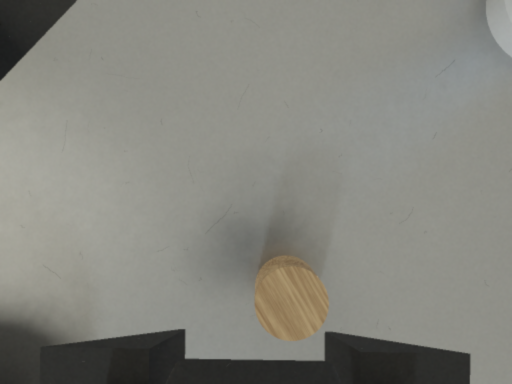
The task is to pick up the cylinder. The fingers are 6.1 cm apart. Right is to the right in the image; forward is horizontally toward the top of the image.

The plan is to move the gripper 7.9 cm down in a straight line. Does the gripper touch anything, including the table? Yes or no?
Yes
